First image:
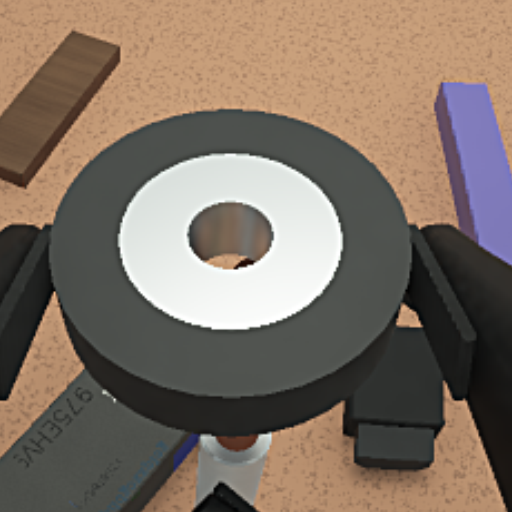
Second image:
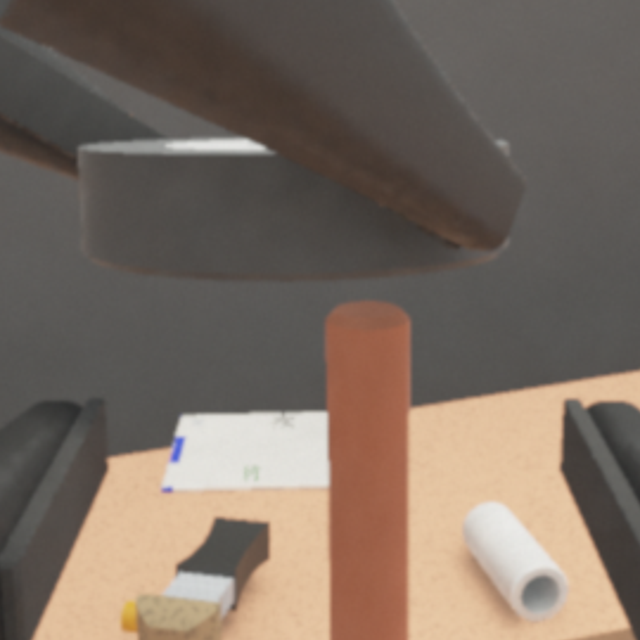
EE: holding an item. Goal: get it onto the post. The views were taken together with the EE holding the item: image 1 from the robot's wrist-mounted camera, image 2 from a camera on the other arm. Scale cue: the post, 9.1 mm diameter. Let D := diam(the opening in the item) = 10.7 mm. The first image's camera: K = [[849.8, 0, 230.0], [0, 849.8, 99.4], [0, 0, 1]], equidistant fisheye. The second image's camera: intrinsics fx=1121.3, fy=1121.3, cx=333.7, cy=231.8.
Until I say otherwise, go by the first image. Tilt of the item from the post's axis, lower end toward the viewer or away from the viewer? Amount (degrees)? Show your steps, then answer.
If it were straight, the item would be seen about 32° from end-on
It's seen about 35° from end-on
Its back end leans 35 - 32 = 3° away from the viewer, so its lower end points toward the viewer
Final answer: 3 deg toward
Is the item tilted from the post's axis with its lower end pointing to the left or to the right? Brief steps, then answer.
Lower end at (230, 286)
10 mm back along its center line: (230, 240)
If it were straight, that would be at (234, 244)
The difference has a component of 4.8 px to the left
At about 8.03 px/mm, that's 4.8 / 8.03 = 0.6 mm
Its back end leans asin(0.6 / 10) = 3° that way, so its lower end points to the right
Final answer: right
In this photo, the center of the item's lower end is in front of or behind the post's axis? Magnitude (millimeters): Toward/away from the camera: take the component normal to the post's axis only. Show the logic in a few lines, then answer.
The first image: lower end at (230, 286), post at (261, 277)
The second image: lower end at (296, 249), post at (367, 309)
Let g be the gap along the axis, d the offset away from the first image's camera, and s the offset to the right in the first image
s ≈ -4.2 mm
In the first image it looks -1.8 mm out along the axis: 0.54 g + 0.84 d + 0.03 s = -1.8
In the second image it looks 6.5 mm out along the axis: 0.97 g + 0.15 d - 0.21 s = 6.5
Solving: g = 6.8 mm, d = -6.3 mm
Final answer: 6.3 mm in front
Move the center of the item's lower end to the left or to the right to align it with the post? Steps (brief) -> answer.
Lower end at (230, 286), post at (261, 277)
Gap along the axis ≈ 6.8 mm
Pushed straight on, it lands at (227, 311)
Its miss has a component of 29.3 px to the left
Scale that way ≈ 7.03 px/mm
Offset = 29.3 / 7.03 = 4.2 mm
Final answer: right
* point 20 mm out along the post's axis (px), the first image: (275, 192)
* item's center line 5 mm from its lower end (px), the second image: (295, 203)
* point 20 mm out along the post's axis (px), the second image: (366, 125)
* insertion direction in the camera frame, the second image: [0.01, 0.98, 0.19]
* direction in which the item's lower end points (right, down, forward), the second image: [0.01, 0.99, 0.12]
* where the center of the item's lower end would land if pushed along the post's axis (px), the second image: (297, 310)
